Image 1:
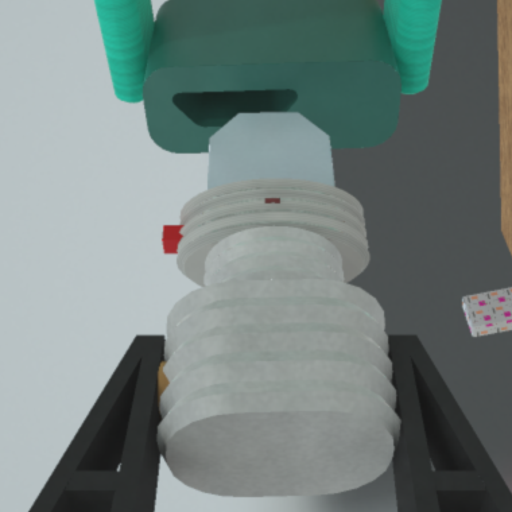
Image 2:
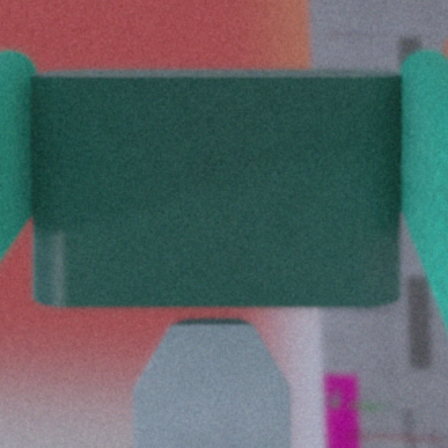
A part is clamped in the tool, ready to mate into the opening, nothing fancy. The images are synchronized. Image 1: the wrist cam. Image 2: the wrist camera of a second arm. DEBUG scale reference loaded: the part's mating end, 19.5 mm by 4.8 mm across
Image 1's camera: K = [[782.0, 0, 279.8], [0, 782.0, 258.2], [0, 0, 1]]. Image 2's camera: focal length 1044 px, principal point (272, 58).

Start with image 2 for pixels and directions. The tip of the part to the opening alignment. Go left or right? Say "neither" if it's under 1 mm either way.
Left
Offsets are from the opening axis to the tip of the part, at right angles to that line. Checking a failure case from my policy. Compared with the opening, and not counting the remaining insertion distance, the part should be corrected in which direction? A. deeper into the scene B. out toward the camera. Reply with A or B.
A
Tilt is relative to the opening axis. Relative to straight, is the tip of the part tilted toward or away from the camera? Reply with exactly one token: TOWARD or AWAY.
TOWARD
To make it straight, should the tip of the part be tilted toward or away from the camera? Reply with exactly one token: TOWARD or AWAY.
AWAY
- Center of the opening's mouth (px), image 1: (235, 108)
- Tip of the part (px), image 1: (268, 118)
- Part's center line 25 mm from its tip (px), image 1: (272, 221)
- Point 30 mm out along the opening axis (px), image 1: (233, 219)
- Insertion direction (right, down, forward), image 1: [-0.03, -0.68, 0.73]
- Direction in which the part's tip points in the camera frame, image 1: [-0.03, -0.74, 0.68]
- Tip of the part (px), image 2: (212, 321)
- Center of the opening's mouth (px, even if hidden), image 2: (167, 289)
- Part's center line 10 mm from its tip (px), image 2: (212, 398)
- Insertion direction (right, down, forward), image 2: [0.00, -1.00, -0.04]
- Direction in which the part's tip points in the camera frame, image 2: [0.00, -0.99, -0.11]
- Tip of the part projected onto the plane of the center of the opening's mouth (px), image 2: (212, 289)
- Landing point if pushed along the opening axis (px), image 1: (268, 106)
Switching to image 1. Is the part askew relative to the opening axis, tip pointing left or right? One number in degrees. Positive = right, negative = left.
0
